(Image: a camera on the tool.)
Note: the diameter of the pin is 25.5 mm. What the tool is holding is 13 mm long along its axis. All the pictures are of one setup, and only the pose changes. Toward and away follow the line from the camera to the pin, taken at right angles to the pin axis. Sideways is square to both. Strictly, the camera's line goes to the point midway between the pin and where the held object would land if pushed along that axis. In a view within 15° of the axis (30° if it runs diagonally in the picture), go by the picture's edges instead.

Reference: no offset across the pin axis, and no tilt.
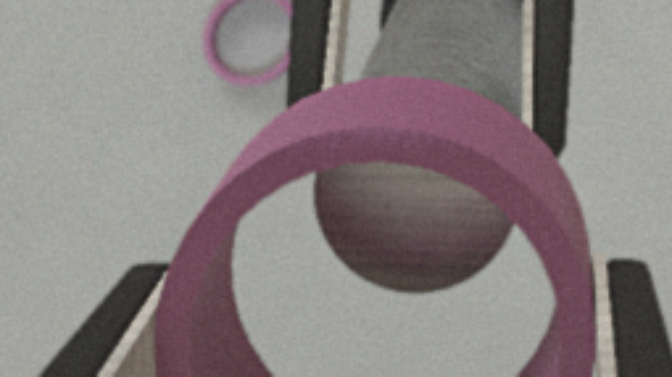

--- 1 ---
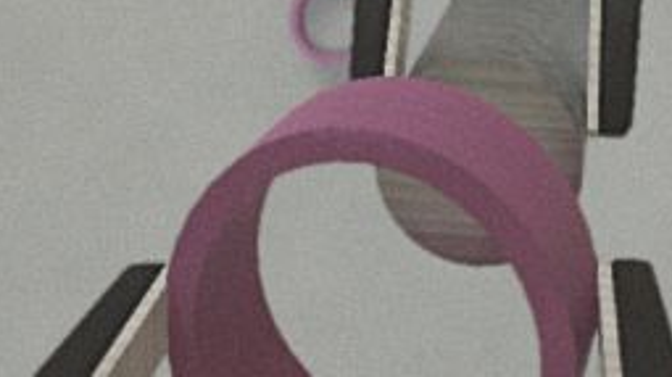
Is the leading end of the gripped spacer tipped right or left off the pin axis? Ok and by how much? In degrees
right, 7°

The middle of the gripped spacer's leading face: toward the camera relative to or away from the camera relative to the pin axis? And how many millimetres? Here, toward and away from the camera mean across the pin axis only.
away, 6.6 mm
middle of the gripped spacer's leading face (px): (408, 267)
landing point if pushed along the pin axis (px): (433, 203)
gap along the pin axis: 13.4 mm

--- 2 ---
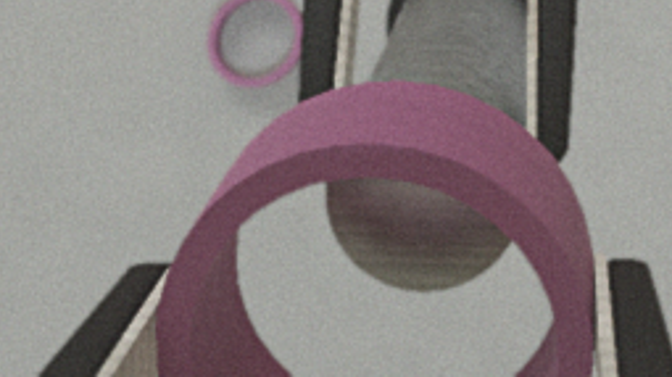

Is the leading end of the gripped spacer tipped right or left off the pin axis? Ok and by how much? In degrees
right, 1°

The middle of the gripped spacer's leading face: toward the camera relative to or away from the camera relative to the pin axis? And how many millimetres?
toward, 2.6 mm
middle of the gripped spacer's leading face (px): (398, 265)
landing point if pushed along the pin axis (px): (423, 173)
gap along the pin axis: 20.4 mm

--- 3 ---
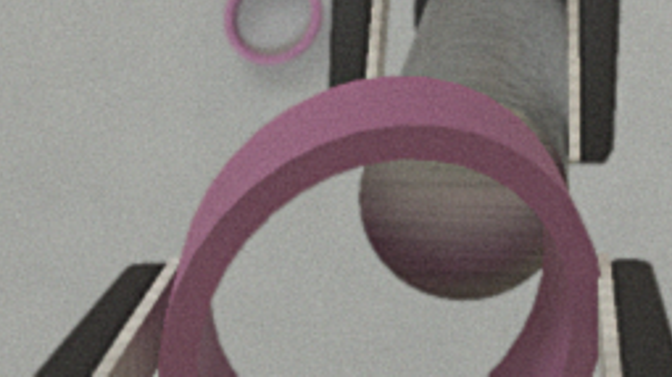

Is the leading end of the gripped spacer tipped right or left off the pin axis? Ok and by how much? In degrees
left, 13°

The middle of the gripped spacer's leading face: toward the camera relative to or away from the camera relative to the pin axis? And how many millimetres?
away, 1.9 mm
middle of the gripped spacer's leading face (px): (384, 268)
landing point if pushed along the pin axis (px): (403, 201)
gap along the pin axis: 13.3 mm

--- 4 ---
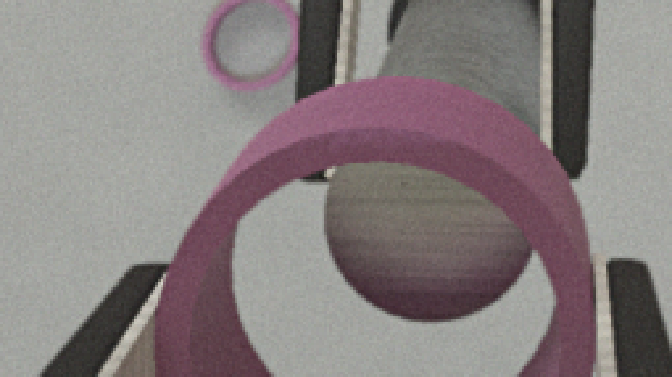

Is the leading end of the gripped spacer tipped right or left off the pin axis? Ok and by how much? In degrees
0°

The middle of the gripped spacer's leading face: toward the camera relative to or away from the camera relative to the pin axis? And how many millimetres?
away, 0.7 mm
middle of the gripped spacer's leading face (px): (396, 267)
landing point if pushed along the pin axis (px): (409, 217)
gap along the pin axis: 10.1 mm
